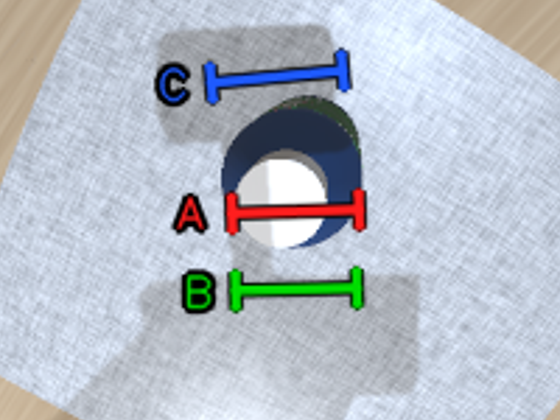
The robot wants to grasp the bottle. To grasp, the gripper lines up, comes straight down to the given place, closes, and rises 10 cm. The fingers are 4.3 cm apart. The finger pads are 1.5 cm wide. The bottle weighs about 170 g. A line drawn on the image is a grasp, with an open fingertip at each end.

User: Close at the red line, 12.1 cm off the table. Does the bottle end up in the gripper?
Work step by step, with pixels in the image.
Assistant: Open fingertips: (232, 213) and (359, 209)
Way in: clear.
The fingers overlap it by 2.1 cm from their tips.
Width at the pads: 2.7 cm
Once gripped, the pads press on it head-on.
Weight: about 170 g
Center of mass: (299, 164), 0.8 cm horizontally from the middle of where it's gripped
The pads can hold that.
Answer: Yes
